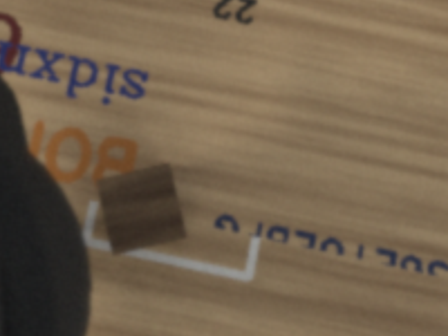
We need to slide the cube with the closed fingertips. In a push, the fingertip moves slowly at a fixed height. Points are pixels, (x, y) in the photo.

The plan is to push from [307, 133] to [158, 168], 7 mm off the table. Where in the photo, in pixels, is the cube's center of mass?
[141, 209]

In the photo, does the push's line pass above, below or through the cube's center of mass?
Above it

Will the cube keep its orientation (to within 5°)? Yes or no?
No
